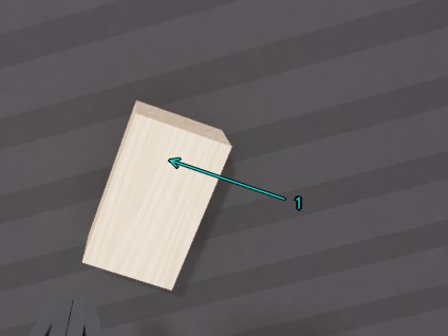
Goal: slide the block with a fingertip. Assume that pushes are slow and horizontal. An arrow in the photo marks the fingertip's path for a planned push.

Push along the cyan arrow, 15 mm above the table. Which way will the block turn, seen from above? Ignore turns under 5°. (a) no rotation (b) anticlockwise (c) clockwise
b
